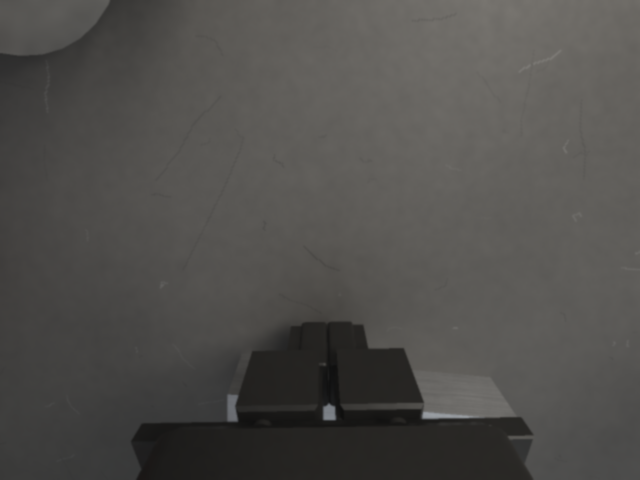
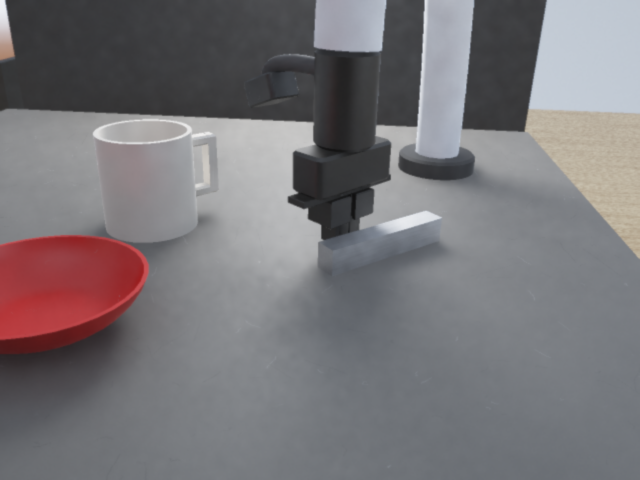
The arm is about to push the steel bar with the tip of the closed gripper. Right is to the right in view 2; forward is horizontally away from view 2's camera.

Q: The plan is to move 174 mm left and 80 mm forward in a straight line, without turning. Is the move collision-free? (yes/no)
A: no
